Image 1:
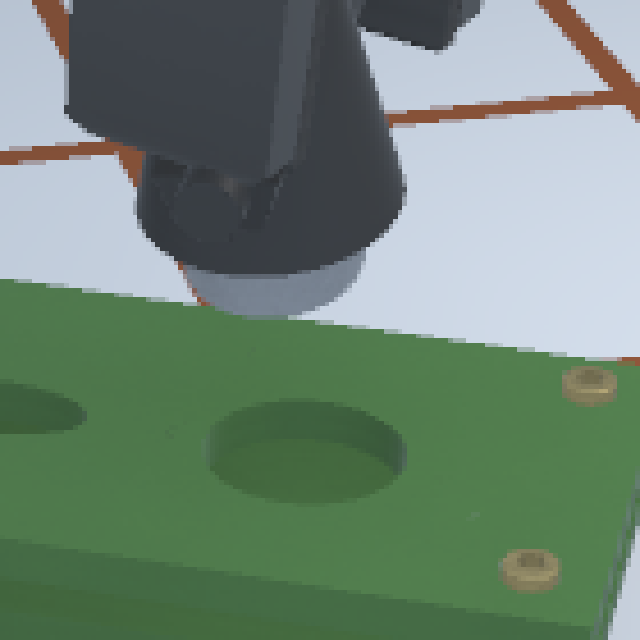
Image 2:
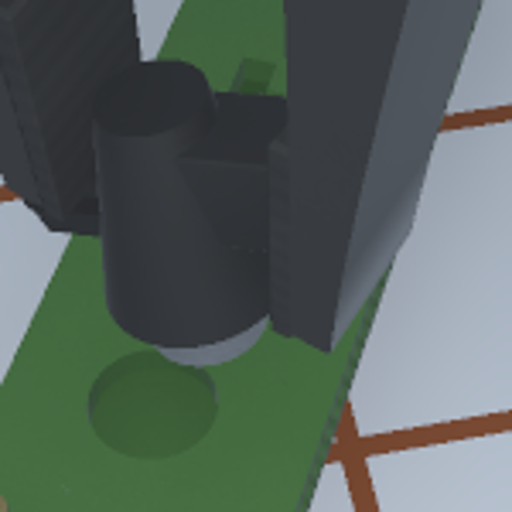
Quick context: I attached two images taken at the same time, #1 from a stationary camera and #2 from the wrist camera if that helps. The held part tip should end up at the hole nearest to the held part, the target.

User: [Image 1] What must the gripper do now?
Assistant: Tilt the held part's upper end 5.5 deg right and 8.7 deg away from the camera, pivoting on its tip. Shift the held part 3.0 mm right and 7.2 mm towards the camera. Then push it straight in.
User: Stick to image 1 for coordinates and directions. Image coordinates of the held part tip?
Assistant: (275, 265)
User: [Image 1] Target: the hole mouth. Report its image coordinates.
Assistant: (304, 451)
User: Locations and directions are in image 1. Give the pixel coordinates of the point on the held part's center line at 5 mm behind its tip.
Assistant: (271, 210)
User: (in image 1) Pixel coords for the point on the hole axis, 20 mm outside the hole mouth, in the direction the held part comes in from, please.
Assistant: (318, 209)
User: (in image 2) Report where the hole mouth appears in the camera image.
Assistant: (152, 403)
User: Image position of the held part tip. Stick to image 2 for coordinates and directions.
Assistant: (209, 321)
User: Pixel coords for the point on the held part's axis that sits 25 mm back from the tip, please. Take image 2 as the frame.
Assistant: (154, 114)
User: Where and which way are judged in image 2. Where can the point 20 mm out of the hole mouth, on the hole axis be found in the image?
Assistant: (131, 285)
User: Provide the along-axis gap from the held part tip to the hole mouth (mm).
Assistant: 11.8 mm
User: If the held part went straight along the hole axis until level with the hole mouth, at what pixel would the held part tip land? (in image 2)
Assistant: (215, 387)
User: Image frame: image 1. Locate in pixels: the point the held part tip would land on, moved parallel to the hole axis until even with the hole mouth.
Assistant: (268, 403)
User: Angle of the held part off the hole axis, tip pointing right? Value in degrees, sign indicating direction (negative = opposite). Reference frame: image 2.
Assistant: 7.1
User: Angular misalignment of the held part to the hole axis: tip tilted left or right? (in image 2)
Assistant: Right
